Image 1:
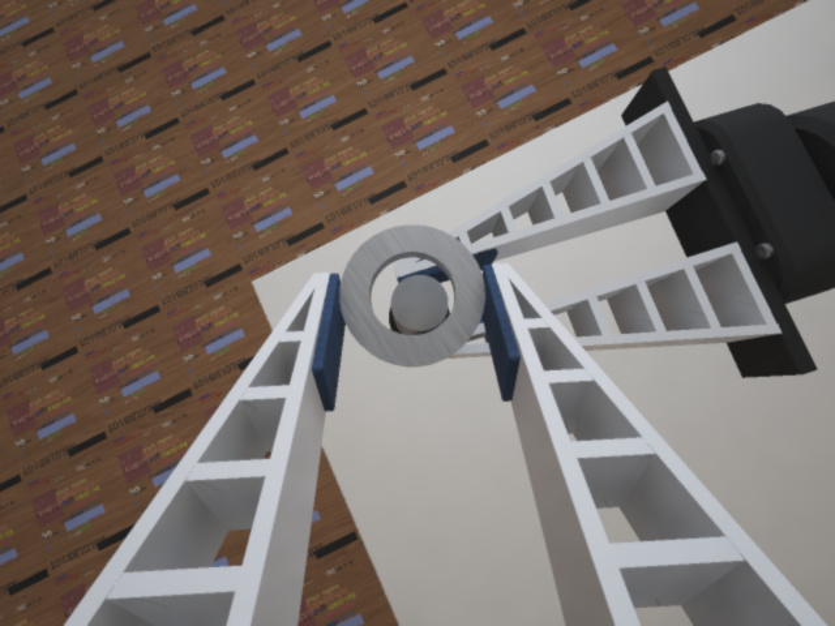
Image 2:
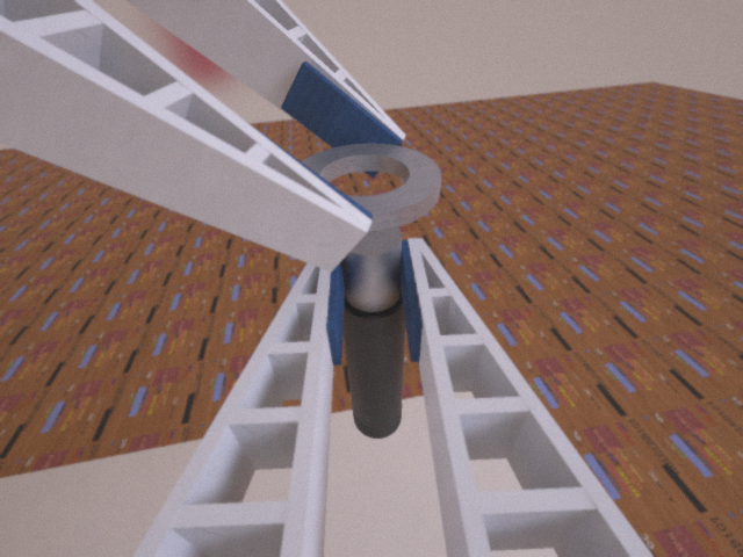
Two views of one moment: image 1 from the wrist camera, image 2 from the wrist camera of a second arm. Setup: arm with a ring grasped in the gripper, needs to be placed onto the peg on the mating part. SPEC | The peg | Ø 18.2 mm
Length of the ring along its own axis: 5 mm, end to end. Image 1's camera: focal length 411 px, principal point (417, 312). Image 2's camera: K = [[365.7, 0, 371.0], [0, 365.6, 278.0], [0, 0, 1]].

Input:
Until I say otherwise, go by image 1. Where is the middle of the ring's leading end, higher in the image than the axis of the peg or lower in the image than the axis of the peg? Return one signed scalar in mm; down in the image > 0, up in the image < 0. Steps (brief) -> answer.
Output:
Leading end at (412, 297), peg at (419, 302)
Gap along the axis ≈ 13.3 mm
Pushed straight on, it lands at (413, 307)
Its miss has a component of 4.8 px down in the image
Scale that way ≈ 3.09 px/mm
Offset = 4.8 / 3.09 = 1.6 mm
Final answer: 1.6
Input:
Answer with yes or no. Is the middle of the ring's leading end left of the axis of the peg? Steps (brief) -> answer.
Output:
Leading end at (412, 297), peg at (419, 302)
Gap along the axis ≈ 13.3 mm
Pushed straight on, it lands at (413, 307)
Its miss has a component of 6.6 px left
Scale that way ≈ 3.17 px/mm
Offset = 6.6 / 3.17 = 2.1 mm
Final answer: Yes
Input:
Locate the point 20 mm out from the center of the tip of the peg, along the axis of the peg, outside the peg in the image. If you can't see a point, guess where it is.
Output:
(420, 285)
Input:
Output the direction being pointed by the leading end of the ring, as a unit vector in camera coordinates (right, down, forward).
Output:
[0.00, 0.20, 0.98]
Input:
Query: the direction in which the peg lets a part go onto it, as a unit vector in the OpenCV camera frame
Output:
[0.00, 0.20, 0.98]
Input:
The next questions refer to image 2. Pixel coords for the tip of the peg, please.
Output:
(370, 235)
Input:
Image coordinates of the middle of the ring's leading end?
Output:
(365, 190)
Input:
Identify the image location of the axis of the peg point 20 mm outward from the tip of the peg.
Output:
(367, 171)
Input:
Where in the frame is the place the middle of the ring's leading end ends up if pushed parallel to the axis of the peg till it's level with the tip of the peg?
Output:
(367, 231)
